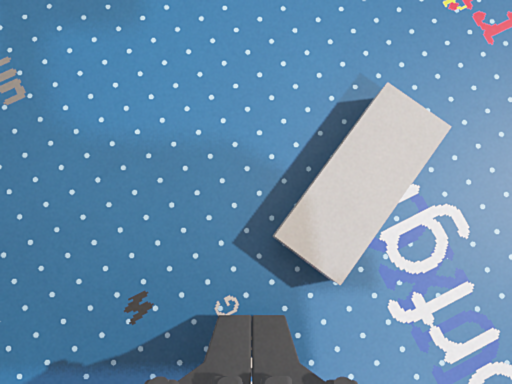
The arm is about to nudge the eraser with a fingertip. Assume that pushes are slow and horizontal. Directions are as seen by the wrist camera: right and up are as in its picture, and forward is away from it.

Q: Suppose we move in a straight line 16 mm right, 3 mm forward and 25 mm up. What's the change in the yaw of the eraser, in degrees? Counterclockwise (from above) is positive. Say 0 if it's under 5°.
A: 0
